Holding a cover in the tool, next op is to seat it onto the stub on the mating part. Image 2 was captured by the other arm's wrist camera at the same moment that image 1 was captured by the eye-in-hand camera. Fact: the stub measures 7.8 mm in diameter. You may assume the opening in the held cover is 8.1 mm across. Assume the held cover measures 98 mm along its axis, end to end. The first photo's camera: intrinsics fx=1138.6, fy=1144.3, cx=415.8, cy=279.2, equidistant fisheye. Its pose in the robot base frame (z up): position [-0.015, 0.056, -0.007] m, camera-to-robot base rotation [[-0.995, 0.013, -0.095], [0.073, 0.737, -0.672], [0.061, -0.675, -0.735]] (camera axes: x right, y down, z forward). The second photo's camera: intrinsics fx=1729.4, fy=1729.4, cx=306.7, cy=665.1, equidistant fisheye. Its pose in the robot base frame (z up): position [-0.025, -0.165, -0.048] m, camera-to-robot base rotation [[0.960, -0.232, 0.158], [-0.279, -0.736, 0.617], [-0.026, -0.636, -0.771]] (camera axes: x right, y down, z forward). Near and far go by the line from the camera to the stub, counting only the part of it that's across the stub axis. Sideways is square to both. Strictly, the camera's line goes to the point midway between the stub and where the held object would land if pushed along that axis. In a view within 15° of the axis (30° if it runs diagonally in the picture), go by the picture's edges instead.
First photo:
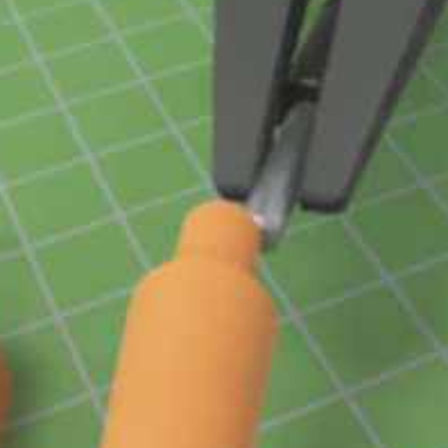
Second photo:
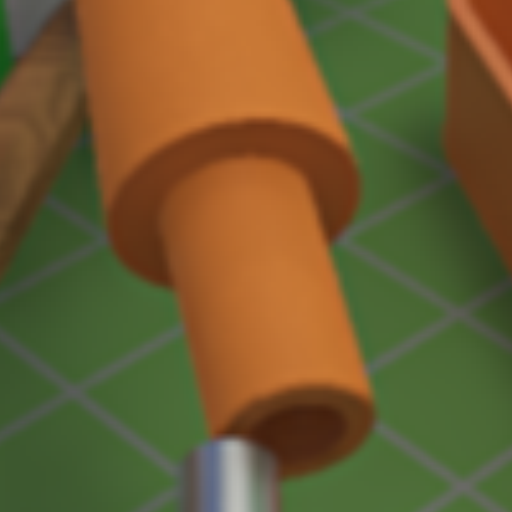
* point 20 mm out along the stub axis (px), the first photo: (220,321)
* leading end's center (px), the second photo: (295,435)
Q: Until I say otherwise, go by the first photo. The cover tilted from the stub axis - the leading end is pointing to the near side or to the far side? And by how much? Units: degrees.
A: far side, 9 deg
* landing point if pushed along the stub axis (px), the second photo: (296,449)
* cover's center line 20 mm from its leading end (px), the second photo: (243,239)
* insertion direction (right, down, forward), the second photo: [0.04, 0.84, -0.54]
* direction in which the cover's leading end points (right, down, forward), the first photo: [-0.02, -0.56, 0.83]
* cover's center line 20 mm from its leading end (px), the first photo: (205,307)
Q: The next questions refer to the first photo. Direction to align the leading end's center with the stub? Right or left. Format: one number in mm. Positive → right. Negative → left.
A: 5.3
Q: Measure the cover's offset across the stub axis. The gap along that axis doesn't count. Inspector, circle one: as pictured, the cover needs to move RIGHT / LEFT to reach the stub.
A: Right
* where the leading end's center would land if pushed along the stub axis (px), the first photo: (224,229)
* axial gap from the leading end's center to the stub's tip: 1.4 mm
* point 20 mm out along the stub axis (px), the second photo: (223,276)
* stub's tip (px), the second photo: (227,461)
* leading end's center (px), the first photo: (221,234)
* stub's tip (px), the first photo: (255,239)
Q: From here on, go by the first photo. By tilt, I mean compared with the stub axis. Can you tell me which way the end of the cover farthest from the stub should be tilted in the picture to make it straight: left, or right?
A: Left
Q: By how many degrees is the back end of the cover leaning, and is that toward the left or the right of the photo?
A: 7°, toward the right.
